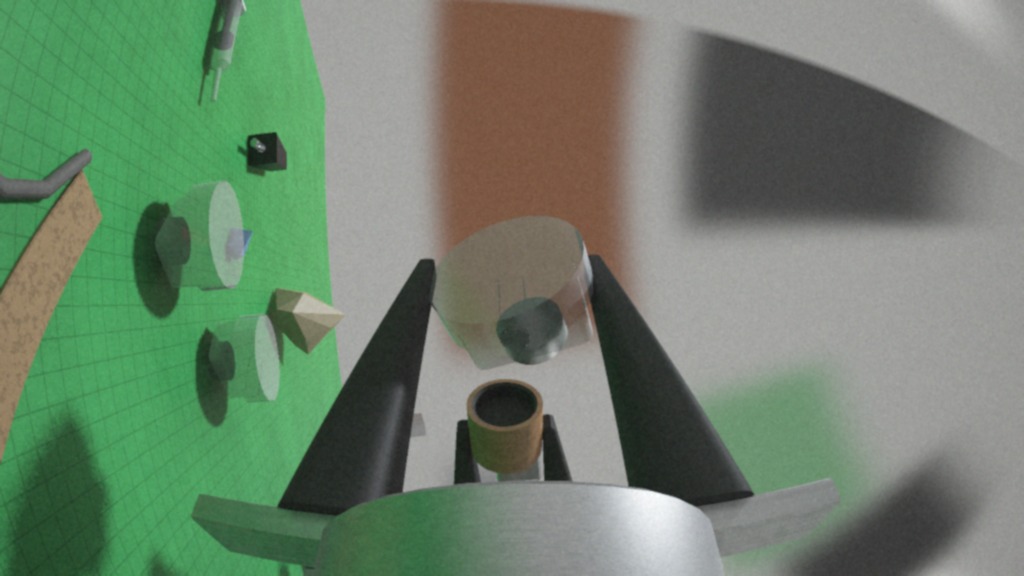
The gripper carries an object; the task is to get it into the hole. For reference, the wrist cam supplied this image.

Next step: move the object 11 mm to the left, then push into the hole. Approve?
No. Swing the object's tail end 17° to the right and 10° away from the viewer, pivoting on its tip. Then make that move, and slide it straight in.

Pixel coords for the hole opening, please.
(504, 403)

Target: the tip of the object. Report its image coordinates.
(536, 340)

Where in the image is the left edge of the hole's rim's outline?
(474, 403)

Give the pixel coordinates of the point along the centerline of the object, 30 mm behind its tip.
(506, 270)

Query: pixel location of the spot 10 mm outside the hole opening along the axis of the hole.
(503, 382)

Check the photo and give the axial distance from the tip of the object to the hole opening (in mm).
27 mm

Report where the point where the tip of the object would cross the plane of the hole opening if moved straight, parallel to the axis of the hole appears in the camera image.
(536, 402)

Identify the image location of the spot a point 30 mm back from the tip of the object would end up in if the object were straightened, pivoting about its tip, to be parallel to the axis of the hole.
(537, 256)
